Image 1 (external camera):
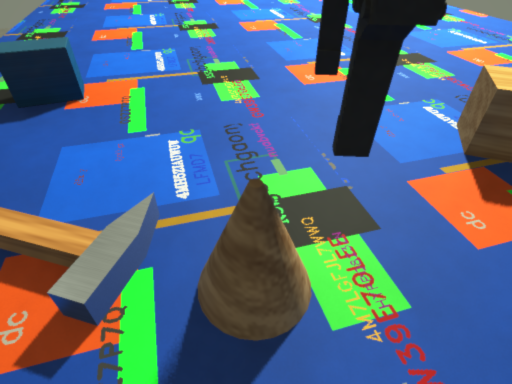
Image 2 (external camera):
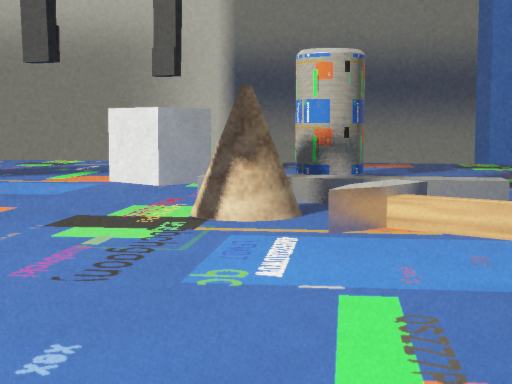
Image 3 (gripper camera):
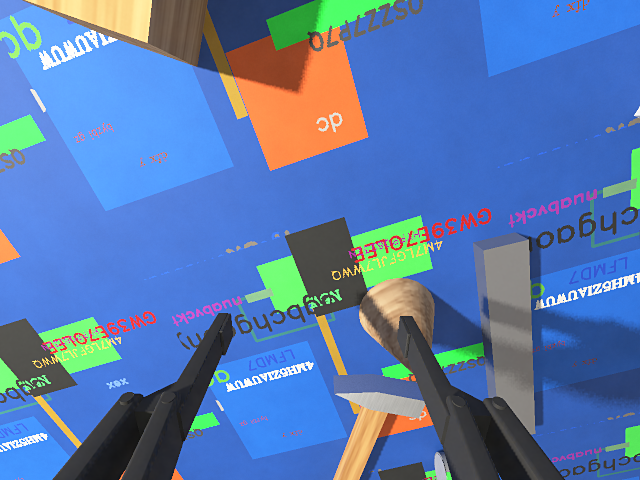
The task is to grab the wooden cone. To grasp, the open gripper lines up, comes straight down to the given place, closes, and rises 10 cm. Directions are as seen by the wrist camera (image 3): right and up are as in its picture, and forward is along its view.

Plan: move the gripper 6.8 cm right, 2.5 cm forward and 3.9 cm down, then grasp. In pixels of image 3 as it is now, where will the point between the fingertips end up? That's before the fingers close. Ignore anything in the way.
(423, 376)

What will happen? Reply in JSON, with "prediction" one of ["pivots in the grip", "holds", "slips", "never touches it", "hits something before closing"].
{"prediction": "holds"}

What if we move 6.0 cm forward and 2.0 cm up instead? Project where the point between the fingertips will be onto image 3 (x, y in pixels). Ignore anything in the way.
(316, 277)

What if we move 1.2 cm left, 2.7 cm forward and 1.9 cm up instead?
(298, 284)
